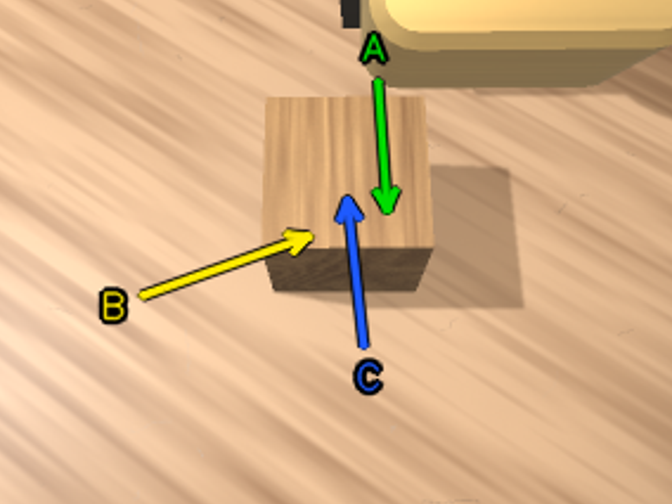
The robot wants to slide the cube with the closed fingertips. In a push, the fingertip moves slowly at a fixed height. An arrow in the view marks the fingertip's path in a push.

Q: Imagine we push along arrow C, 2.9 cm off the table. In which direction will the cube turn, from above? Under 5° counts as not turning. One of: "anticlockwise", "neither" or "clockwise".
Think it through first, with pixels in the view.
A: The push goes from (363, 345) to (347, 200).
In the view, it goes mostly up.
The center of mass is at (345, 199). Projected to the push's height, it's at (345, 184).
The push's line passes through the center of mass.
Pushing up, through the center of mass, slides it with almost no turn.
Answer: neither
